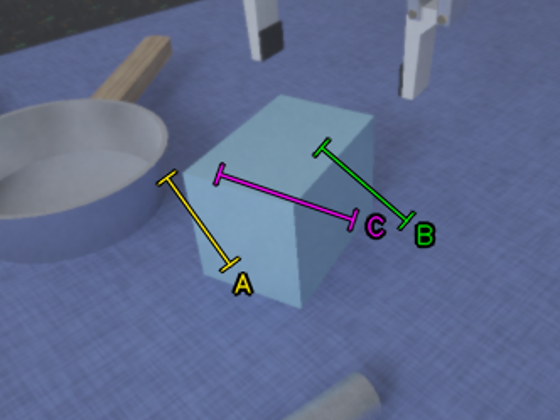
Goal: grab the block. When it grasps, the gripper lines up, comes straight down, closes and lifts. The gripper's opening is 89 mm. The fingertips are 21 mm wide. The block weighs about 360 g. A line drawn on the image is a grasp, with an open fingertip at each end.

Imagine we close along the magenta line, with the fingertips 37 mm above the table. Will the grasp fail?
No.
